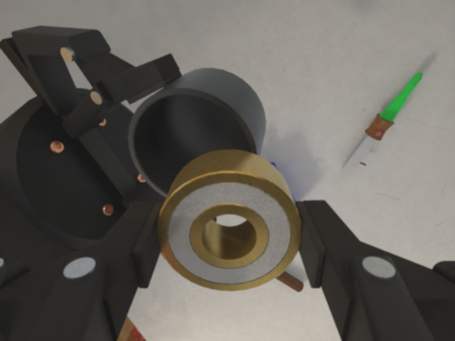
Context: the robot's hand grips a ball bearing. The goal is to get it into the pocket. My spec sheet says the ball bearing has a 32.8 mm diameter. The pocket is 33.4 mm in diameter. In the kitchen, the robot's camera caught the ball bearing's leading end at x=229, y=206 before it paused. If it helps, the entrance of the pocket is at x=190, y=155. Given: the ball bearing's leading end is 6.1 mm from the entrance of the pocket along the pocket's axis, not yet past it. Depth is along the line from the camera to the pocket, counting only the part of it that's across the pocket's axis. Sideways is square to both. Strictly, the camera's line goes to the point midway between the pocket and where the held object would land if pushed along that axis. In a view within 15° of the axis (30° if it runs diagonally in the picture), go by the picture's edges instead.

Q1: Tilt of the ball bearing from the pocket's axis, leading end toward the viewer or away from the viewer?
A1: away
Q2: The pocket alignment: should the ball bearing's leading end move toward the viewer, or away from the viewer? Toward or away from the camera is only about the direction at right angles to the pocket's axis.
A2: toward
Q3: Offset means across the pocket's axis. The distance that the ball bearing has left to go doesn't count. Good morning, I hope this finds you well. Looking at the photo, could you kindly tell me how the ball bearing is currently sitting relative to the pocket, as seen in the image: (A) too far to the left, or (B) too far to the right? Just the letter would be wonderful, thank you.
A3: B
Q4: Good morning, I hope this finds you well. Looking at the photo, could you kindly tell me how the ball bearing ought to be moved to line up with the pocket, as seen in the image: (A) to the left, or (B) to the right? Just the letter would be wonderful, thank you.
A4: A
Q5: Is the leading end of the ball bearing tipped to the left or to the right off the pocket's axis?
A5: left
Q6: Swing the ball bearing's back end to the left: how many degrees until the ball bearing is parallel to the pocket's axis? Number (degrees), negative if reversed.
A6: 7.3
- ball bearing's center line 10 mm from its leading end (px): x=229, y=228
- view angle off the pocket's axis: 34.4°
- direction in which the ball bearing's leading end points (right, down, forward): [0.01, -0.40, 0.92]
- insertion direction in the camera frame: [0.21, -0.51, 0.83]
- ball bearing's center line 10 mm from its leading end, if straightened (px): x=221, y=232
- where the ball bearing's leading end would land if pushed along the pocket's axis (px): x=233, y=193
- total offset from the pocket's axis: 16.6 mm
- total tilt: 13.9°
